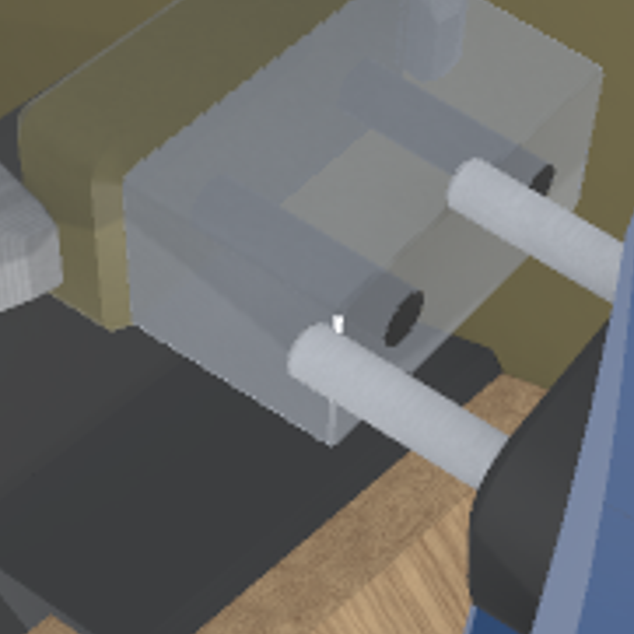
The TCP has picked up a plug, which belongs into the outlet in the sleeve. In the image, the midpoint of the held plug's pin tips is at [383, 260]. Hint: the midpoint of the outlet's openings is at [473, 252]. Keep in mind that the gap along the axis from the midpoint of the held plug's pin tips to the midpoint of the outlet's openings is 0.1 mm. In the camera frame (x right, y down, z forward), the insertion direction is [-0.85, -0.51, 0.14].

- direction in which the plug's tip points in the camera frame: [-0.85, -0.51, 0.14]
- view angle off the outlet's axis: 70.6°
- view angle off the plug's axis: 68.4°
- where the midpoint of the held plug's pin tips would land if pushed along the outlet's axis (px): [381, 259]
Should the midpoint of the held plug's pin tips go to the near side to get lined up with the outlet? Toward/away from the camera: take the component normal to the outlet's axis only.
no
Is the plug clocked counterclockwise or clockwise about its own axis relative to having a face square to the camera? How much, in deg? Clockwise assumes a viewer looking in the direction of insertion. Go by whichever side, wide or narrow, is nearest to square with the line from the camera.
clockwise, 29.9°
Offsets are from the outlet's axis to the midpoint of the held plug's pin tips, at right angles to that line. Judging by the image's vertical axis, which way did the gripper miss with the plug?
Down
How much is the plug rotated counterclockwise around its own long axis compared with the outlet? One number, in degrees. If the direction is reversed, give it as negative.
+7.8
